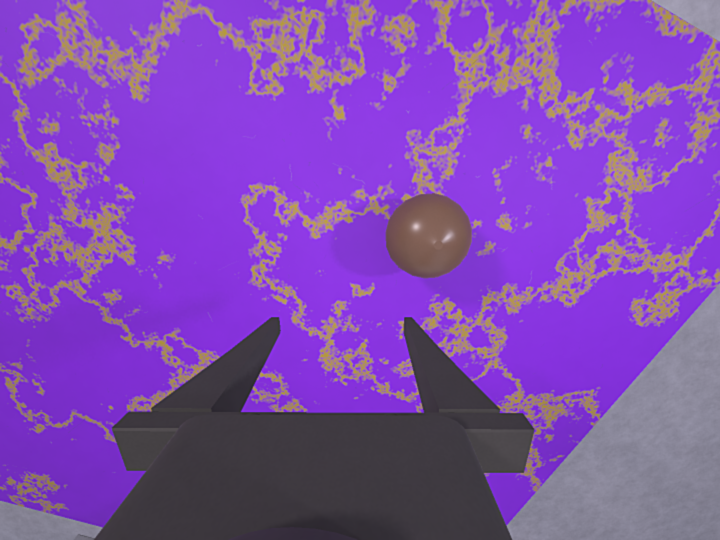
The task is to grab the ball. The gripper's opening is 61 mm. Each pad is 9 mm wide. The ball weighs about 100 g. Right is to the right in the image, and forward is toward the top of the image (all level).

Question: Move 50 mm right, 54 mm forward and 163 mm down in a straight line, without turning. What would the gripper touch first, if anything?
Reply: The ball
